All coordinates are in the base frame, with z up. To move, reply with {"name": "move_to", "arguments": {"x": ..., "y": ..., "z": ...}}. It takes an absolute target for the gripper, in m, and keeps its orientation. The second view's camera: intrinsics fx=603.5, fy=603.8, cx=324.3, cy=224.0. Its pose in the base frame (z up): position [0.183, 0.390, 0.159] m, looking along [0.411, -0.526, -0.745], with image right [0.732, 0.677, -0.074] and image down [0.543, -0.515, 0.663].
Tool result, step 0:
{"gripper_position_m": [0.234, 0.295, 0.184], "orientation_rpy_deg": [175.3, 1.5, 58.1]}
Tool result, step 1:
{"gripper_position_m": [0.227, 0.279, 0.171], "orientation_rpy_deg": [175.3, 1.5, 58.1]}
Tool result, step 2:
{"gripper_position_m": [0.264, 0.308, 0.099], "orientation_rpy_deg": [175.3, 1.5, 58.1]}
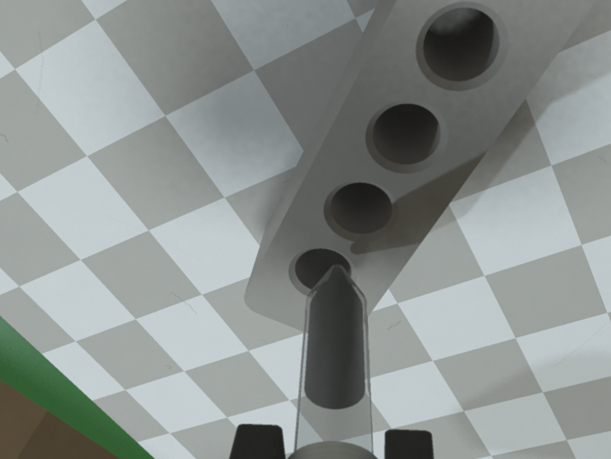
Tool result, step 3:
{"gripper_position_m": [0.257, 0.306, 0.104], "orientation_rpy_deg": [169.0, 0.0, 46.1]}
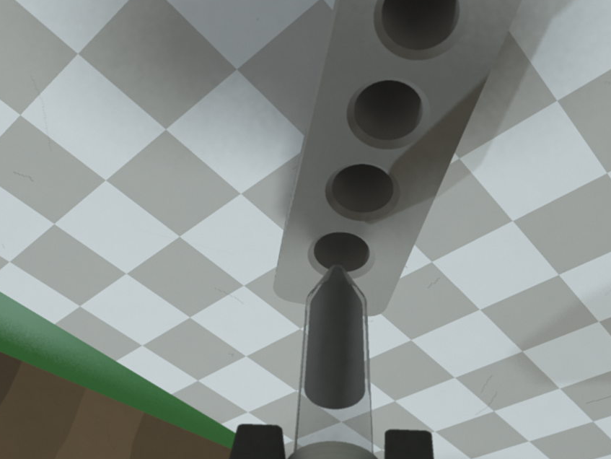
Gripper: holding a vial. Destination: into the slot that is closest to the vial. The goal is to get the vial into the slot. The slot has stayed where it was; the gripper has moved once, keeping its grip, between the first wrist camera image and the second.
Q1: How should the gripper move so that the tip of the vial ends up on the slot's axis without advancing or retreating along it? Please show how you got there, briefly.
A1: Now at [0.257, 0.306, 0.104]
Move by [0.004, -0.003, 0.000]
x: 0.257 + 0.004 = 0.261
y: 0.306 - 0.003 = 0.303
z: 0.104 + 0.000 = 0.104
Answer: {"name": "move_to", "arguments": {"x": 0.261, "y": 0.303, "z": 0.104}}

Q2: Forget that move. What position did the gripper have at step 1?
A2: [0.227, 0.279, 0.171]
